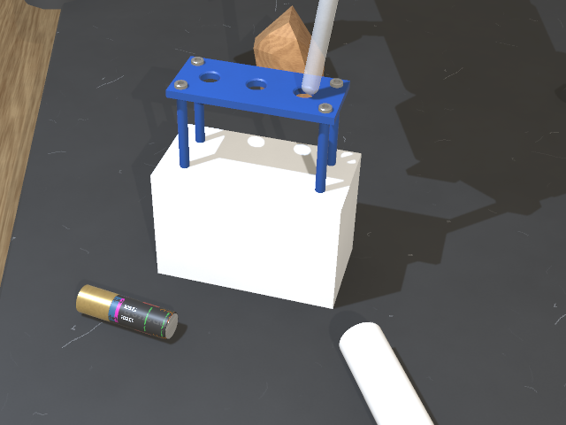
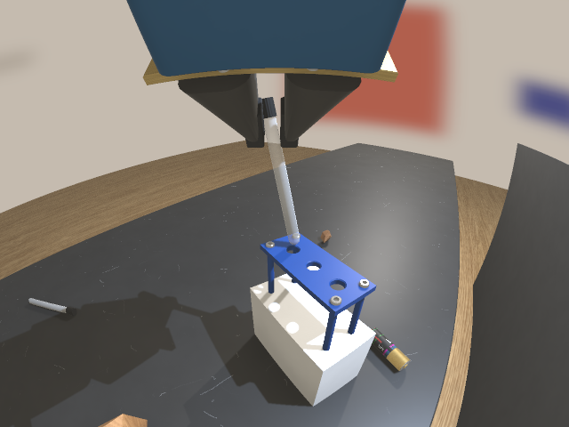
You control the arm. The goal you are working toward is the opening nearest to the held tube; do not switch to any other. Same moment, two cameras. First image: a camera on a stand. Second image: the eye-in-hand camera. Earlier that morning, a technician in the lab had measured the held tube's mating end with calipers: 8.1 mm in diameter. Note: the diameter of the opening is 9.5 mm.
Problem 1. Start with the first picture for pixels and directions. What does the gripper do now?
Tilt the held tube's top 9° left and 8° towards the camera, pivoting on its leading end. Shift the held tube 2.1 mm left and 4.7 mm away from the camera. Then push it straight in.
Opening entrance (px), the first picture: [304, 91]
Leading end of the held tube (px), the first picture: [308, 93]
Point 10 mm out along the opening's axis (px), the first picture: [305, 72]
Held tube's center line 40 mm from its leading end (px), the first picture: [326, 10]
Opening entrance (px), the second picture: [292, 249]
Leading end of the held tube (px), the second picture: [295, 243]
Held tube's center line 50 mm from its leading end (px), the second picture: [281, 177]
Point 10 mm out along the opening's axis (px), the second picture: [293, 237]
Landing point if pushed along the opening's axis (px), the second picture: [295, 245]
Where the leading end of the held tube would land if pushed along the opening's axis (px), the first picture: [308, 97]
